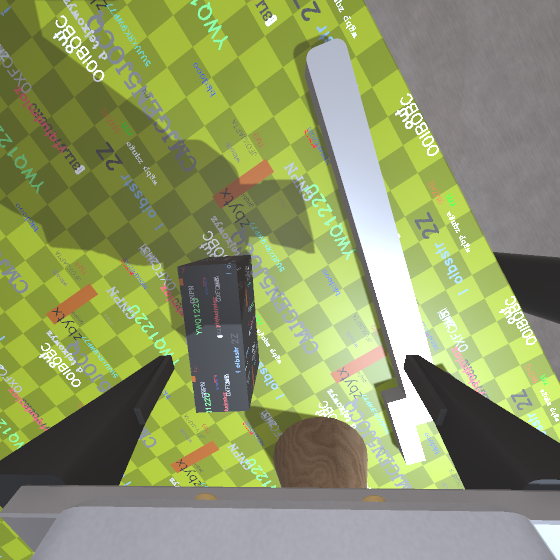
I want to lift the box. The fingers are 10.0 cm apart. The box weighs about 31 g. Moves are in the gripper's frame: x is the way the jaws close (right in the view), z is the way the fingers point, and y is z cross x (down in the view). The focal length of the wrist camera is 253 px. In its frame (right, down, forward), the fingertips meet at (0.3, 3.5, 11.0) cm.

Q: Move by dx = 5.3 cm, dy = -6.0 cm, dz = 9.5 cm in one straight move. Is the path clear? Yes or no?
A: No

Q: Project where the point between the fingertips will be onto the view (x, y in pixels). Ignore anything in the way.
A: (364, 189)

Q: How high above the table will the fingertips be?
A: -0.3 cm
